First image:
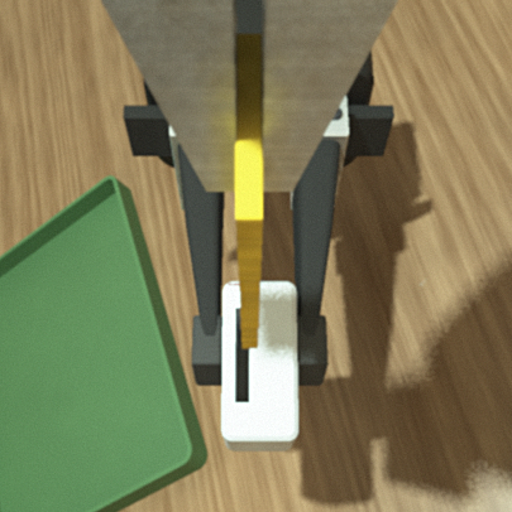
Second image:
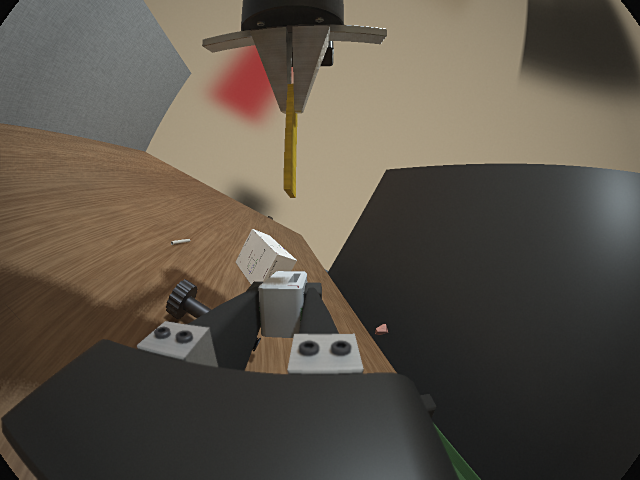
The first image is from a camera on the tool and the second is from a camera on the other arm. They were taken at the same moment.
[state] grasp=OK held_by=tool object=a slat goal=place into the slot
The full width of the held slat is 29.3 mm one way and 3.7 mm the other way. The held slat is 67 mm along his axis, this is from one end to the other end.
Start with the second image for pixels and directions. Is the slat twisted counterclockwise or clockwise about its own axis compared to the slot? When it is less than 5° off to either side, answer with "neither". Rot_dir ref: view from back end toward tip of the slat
neither
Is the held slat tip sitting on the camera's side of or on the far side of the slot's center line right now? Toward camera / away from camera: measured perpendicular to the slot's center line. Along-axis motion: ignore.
Camera's side
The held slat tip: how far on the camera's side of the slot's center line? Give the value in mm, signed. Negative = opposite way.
2.6
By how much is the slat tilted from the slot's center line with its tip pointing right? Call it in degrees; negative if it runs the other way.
0.0
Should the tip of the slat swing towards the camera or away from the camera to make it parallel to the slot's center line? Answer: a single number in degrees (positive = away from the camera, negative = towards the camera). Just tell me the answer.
0.0
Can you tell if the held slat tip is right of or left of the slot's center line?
Left
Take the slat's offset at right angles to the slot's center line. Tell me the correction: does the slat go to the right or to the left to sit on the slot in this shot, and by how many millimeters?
To the right, 2.8 millimeters
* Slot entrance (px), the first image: (242, 354)
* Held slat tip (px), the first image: (250, 289)
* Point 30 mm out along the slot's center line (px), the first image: (240, 325)
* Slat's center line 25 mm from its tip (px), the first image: (249, 245)
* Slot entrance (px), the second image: (294, 277)
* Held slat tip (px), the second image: (290, 194)
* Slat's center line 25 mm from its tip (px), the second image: (291, 153)
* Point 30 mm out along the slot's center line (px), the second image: (294, 226)
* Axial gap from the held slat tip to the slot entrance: 49.0 mm
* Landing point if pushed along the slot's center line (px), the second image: (290, 278)
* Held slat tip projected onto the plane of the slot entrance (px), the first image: (250, 345)
